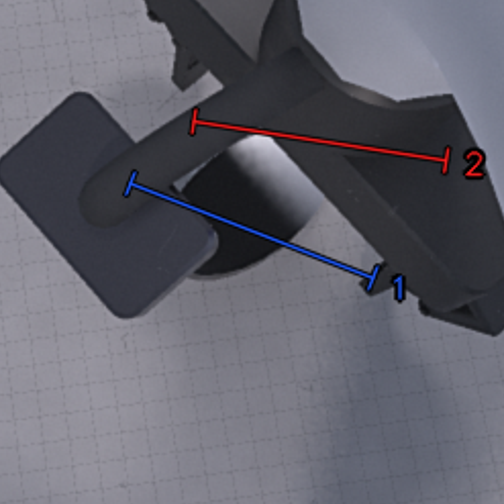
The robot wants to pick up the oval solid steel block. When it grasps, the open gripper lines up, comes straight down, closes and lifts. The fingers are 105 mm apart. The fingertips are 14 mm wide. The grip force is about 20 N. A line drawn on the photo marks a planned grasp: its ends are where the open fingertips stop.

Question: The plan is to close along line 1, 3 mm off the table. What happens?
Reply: It's held firmly, and lifts cleanly.
